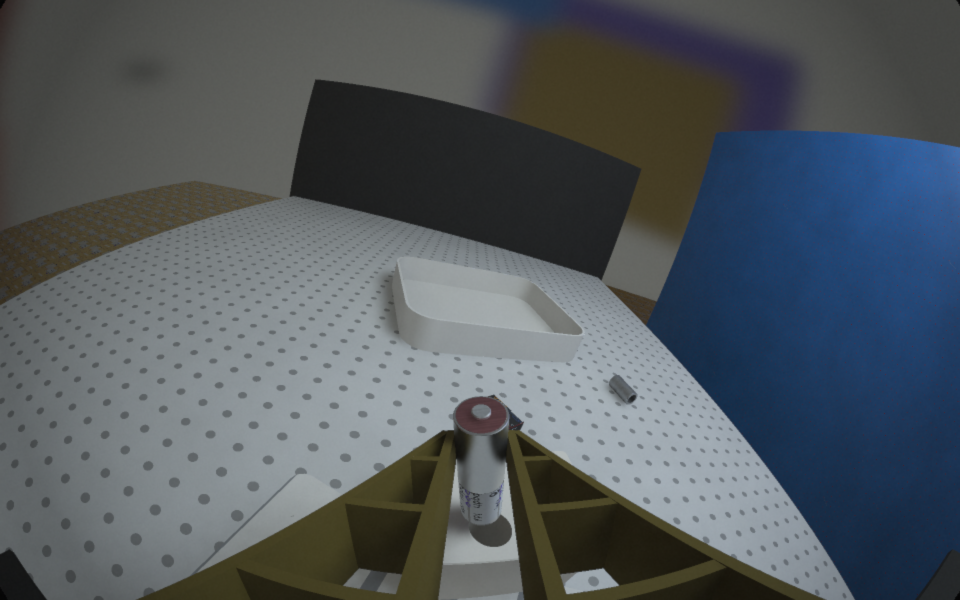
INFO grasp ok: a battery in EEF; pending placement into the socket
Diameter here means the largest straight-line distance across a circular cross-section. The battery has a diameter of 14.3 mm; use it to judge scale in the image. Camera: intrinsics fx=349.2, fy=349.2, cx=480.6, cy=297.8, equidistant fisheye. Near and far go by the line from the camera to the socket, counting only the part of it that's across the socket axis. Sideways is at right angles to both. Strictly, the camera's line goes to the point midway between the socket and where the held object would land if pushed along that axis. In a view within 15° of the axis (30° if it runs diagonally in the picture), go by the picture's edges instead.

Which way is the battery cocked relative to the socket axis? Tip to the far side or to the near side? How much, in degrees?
Far side, 12°
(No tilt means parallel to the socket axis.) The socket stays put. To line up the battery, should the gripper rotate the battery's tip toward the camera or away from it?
Rotate the tip 12° toward the camera.
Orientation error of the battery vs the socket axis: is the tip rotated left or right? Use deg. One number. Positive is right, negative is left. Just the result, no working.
12
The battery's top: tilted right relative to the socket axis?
No
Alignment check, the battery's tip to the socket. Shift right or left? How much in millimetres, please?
Right, 6.6 mm
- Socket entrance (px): (490, 528)
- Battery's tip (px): (481, 508)
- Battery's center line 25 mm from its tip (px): (481, 470)
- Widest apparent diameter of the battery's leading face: 41 px
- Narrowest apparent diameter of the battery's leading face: 33 px
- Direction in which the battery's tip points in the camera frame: [0.00, 0.89, 0.45]
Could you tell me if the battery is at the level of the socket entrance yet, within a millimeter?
No
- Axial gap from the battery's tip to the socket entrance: 8.3 mm
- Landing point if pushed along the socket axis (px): (474, 520)
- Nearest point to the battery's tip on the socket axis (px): (497, 517)
